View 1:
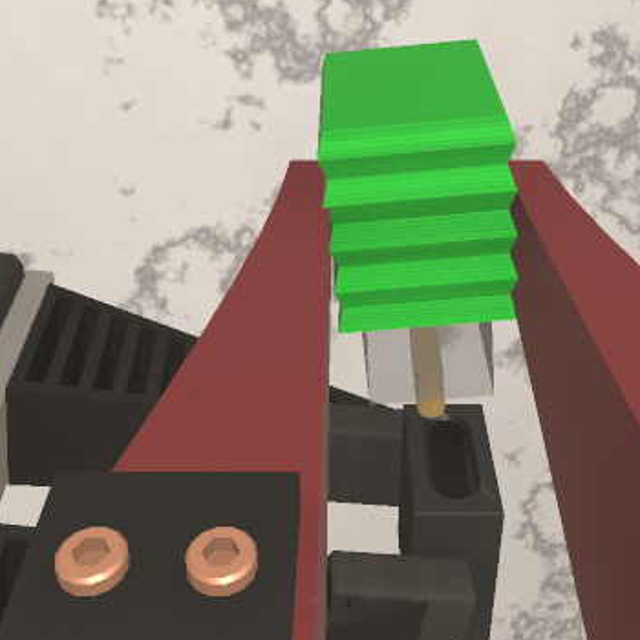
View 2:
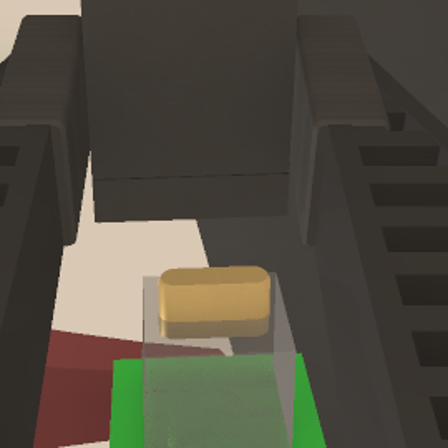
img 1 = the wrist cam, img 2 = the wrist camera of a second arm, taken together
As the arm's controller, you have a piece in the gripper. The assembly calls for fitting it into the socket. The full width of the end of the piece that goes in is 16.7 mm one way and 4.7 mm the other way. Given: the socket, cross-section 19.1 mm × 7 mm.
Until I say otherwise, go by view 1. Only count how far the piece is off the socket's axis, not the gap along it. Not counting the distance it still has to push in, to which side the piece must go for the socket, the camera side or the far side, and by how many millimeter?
To the camera side, 3 mm.
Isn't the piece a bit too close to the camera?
No
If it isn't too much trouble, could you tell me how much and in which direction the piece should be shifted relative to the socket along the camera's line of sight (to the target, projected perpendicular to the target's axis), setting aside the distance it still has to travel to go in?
3 mm toward the camera
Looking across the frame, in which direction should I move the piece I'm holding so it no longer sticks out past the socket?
To the right.
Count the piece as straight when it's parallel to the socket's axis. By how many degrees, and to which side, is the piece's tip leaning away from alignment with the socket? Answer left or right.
6 degrees, right
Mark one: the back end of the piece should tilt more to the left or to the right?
right
